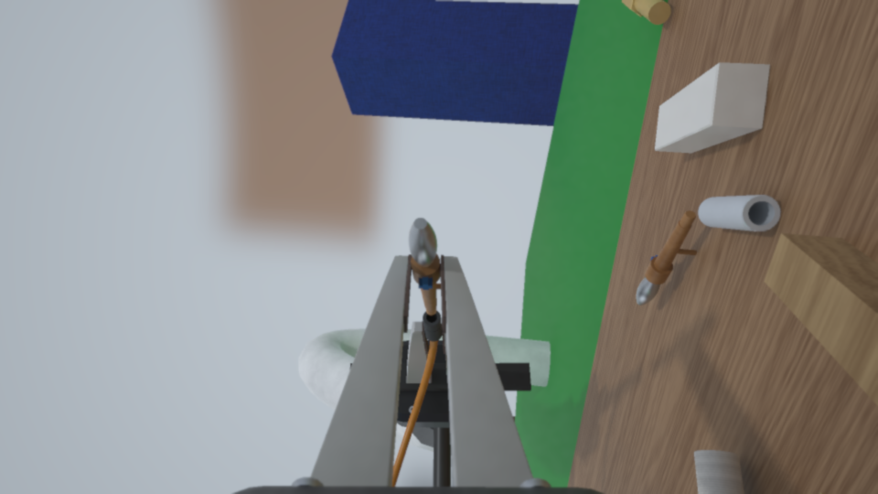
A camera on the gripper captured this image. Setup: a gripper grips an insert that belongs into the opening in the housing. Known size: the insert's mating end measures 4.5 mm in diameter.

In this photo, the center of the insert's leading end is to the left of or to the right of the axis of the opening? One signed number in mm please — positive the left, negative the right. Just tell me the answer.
-0.3
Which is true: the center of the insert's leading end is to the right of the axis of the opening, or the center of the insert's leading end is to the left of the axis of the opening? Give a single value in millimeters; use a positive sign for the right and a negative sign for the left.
0.3
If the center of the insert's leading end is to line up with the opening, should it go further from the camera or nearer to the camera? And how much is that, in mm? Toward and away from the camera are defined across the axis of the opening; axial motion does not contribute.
2.5 mm further
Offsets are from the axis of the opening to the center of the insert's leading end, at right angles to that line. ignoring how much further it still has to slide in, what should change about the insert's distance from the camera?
make it farther
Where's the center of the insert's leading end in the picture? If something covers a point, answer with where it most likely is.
[431, 310]
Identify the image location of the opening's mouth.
[431, 317]
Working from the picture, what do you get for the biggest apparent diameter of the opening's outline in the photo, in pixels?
11
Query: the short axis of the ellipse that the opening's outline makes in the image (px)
11
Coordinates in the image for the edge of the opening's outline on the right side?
[437, 316]
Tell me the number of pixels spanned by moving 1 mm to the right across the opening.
2.2
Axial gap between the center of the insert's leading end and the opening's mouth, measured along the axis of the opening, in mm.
15.0 mm
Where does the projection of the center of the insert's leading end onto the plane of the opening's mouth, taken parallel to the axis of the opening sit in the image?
[432, 322]
